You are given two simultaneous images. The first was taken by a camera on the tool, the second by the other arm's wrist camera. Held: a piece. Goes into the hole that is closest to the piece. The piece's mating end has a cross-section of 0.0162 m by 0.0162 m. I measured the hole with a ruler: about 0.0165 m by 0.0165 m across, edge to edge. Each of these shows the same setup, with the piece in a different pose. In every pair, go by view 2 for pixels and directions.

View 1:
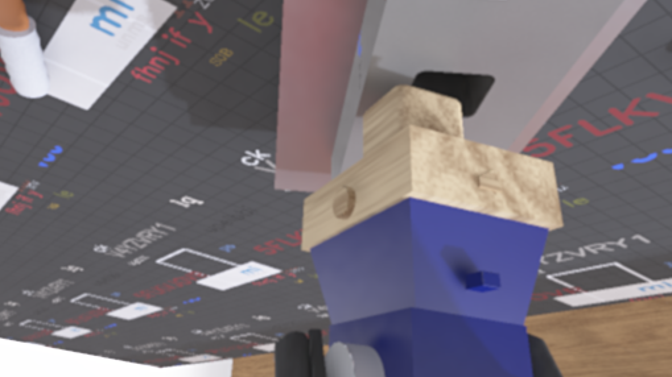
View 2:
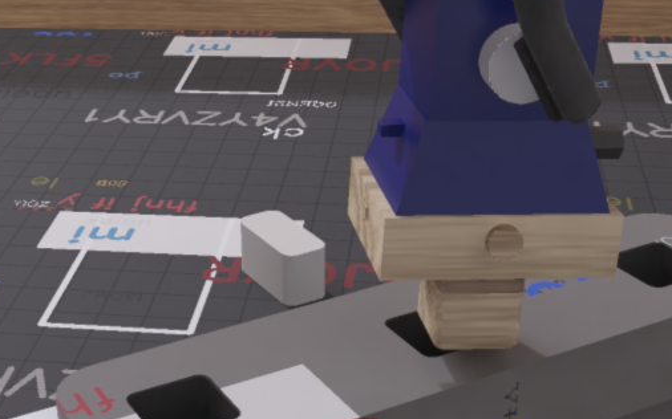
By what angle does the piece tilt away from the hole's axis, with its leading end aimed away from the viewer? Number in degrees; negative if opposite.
-3
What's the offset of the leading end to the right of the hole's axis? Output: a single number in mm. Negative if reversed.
5
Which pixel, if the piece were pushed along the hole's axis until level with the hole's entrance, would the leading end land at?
(465, 347)

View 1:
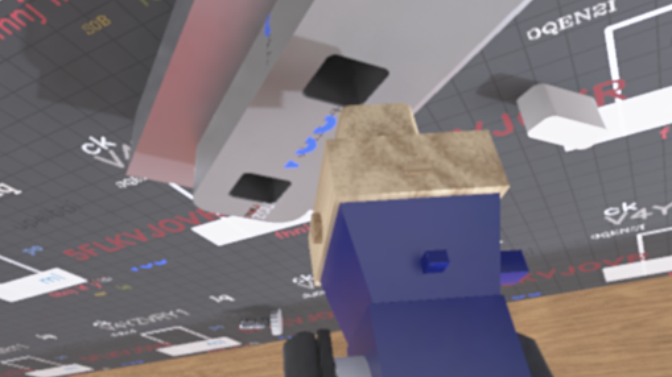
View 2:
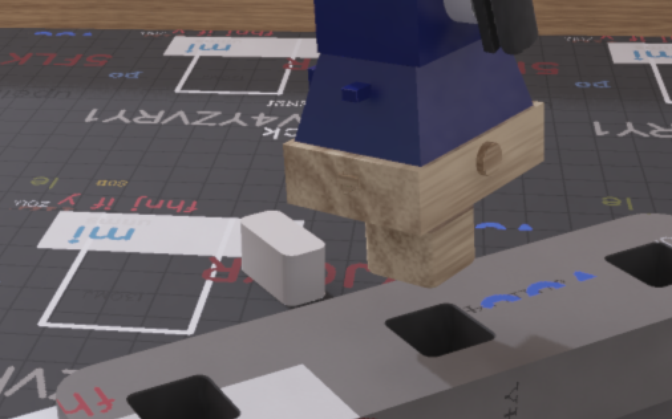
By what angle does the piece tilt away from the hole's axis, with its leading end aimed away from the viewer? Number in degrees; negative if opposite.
-2
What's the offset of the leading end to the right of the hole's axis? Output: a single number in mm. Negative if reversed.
-4
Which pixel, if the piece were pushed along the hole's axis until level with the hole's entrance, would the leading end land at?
(420, 320)
